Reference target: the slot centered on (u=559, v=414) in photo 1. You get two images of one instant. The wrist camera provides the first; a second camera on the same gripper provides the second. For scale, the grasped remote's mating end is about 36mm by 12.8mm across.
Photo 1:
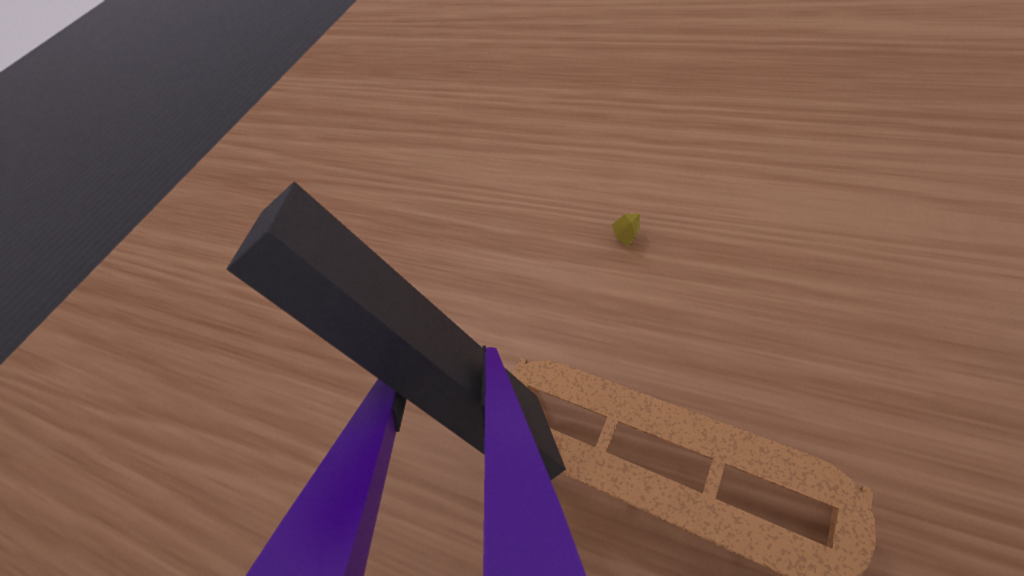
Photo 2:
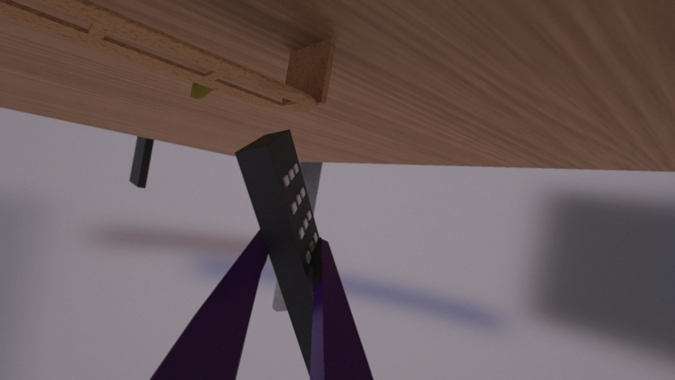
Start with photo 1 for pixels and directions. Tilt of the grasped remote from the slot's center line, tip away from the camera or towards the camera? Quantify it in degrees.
21 degrees towards
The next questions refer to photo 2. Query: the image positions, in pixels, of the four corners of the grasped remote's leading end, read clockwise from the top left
(234, 152), (264, 134), (289, 129), (266, 145)
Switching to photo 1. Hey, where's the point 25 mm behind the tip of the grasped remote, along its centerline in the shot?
(493, 405)
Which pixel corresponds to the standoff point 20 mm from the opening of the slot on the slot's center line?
(553, 395)
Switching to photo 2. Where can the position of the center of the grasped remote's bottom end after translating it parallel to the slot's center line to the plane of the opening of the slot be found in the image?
(274, 85)
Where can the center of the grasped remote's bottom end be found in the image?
(265, 139)
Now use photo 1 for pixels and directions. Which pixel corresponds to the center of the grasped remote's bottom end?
(536, 440)
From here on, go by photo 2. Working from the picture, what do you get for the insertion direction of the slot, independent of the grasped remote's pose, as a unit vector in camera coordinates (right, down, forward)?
[0.16, -0.99, 0.02]
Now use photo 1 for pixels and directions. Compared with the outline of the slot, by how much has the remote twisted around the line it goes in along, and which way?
Clockwise, 40°.
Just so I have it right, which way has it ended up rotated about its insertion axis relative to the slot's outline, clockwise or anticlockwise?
Clockwise
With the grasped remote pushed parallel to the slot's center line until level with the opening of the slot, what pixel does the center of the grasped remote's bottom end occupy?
(545, 459)
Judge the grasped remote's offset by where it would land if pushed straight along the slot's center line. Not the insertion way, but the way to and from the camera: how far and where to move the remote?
15 mm farther from the camera
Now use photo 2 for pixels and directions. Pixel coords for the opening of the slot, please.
(257, 92)
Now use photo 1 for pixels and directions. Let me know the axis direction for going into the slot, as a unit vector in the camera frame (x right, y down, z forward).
[0.19, 0.57, 0.80]
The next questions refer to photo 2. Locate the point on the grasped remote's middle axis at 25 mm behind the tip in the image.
(281, 194)
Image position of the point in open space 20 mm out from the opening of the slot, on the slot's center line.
(250, 134)
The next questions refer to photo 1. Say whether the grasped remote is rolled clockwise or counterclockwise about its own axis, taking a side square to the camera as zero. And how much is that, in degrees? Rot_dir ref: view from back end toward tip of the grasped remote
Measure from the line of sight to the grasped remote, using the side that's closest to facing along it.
24 degrees clockwise
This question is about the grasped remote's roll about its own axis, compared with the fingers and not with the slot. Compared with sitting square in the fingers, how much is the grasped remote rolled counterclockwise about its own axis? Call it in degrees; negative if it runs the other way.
13
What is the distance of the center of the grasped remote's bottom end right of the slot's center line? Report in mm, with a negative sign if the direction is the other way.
-12
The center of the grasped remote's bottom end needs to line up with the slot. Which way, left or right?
Right
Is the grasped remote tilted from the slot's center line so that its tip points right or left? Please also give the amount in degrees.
21 degrees right
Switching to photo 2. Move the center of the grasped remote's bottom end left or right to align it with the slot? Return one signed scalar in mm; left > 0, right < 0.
7
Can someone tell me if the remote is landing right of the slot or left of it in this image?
It's landing right of it.
